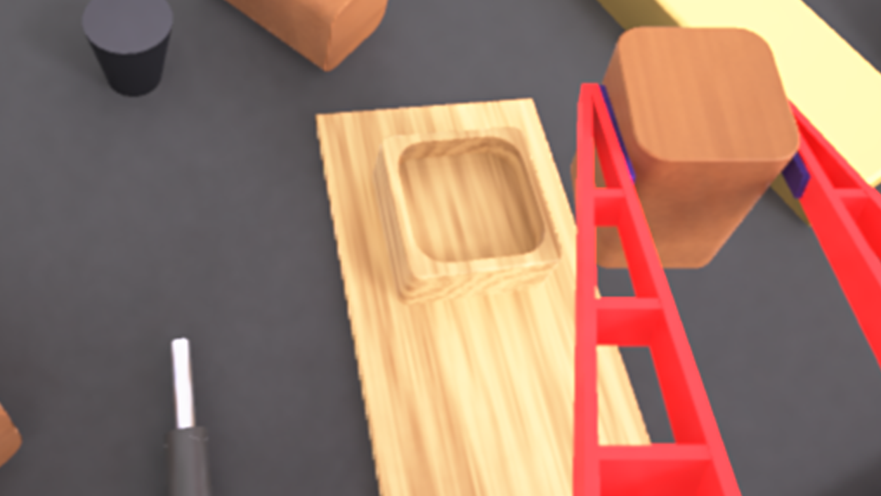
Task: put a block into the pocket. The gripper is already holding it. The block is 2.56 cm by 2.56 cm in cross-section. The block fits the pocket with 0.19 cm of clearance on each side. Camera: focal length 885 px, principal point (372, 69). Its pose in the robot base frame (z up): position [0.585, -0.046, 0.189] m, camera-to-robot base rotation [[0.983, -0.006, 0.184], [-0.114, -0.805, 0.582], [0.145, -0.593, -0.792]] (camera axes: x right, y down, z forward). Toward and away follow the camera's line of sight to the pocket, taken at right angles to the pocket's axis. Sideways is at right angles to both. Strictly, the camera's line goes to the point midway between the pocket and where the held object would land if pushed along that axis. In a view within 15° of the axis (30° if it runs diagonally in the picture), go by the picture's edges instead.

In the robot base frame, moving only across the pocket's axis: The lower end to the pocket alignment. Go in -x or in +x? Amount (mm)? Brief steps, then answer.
Move right ≈ -29.9 mm, along [0.75, -0.66, 0.00]
Move away from the camera ≈ -8.6 mm, along [0.66, 0.75, 0.00]
x: -29.9 × 0.75 + -8.6 × 0.66 = -28.1 mm
So: -x, 28.1 mm
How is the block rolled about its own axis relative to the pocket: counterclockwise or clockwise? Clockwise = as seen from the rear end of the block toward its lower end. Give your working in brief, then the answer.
Across its lower end, its midline runs from (575, 207) to (704, 207)
Matched to the pocket, that would run from (578, 218) to (701, 197)
So it's rolled about 10° clockwise
So: clockwise
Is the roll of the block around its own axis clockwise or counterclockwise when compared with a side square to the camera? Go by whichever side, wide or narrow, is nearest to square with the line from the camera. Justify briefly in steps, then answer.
Across its lower end, its midline runs from (575, 207) to (704, 207)
Square to the camera, that would run from (581, 175) to (701, 241)
So it's rolled about 34° counterclockwise
So: counterclockwise
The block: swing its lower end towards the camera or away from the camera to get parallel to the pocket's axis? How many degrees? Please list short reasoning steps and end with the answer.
If it were straight, the block would be seen about 37° from end-on
It's seen about 31° from end-on
Its rear end leans 37 - 31 = 6° towards the camera, so its lower end points away from the camera
So: towards, 6 degrees
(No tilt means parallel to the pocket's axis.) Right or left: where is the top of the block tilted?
left
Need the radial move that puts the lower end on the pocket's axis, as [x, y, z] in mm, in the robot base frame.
[-28.2, 13.1, 0.0]
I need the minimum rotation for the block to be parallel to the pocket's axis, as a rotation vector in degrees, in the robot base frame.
[-1, 8, 0]
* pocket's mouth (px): (470, 196)
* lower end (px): (640, 207)
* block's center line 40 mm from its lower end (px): (701, 97)
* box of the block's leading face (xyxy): [567, 151, 719, 268]
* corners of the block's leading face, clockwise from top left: (567, 151), (691, 151), (719, 268), (584, 268)
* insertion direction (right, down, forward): [-0.14, 0.59, 0.79]
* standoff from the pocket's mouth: 17.7 mm
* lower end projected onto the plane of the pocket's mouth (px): (608, 246)
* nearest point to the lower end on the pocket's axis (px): (490, 154)
